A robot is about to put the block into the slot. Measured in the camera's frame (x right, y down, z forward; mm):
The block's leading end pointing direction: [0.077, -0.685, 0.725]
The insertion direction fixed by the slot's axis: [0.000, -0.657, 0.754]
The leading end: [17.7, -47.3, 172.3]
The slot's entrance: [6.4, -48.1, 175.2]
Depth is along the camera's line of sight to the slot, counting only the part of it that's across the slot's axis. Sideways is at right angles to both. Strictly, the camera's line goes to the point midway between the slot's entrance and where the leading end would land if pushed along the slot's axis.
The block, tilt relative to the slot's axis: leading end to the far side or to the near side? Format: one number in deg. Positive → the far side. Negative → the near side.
-2
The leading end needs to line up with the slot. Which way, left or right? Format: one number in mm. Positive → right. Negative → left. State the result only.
-11
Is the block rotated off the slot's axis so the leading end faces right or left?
Right
